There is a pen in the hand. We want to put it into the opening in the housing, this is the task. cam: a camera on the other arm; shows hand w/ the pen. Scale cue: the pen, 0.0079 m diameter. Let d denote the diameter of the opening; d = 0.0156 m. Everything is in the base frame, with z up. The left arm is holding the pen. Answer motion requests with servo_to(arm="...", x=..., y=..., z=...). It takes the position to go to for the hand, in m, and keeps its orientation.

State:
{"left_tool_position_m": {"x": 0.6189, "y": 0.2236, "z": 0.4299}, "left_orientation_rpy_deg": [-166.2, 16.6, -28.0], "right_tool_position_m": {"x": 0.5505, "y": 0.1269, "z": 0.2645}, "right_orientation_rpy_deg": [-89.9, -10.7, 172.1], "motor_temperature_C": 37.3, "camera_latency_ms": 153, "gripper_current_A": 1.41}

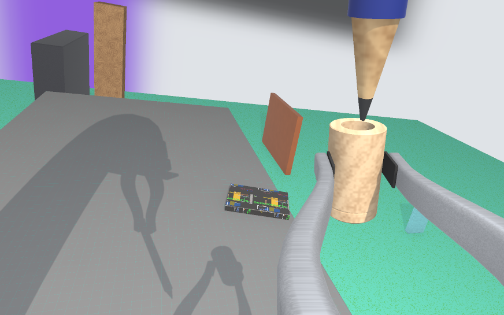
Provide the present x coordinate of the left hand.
0.6189 m

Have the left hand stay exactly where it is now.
servo_to(arm="left", x=0.6189, y=0.2236, z=0.4299)
